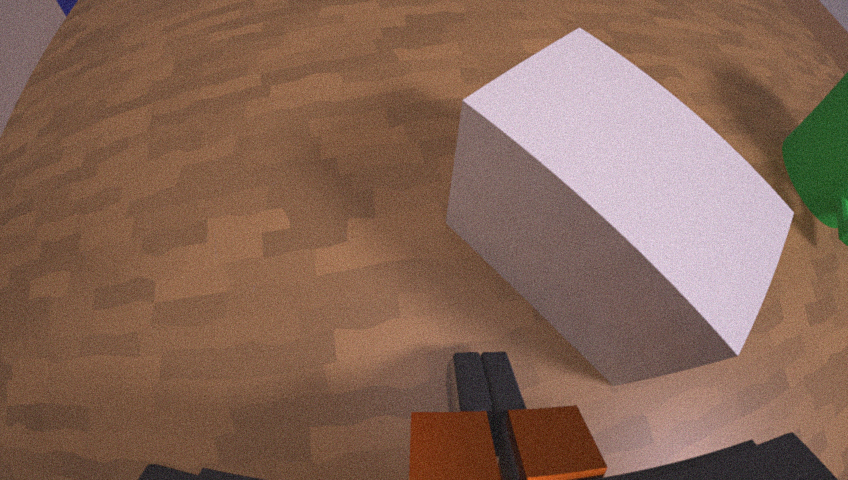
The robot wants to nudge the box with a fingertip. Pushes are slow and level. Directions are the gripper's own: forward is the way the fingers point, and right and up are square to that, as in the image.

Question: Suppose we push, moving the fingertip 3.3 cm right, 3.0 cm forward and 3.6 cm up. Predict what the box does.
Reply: It slides, and turns clockwise by about 10° (seen from above).

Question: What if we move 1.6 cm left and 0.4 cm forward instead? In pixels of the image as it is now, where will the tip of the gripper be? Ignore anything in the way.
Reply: [430, 368]

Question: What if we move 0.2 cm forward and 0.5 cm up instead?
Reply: [478, 360]

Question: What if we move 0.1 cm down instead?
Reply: [477, 378]

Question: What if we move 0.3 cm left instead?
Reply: [469, 375]

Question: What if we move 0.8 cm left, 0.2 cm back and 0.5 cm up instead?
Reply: [456, 366]
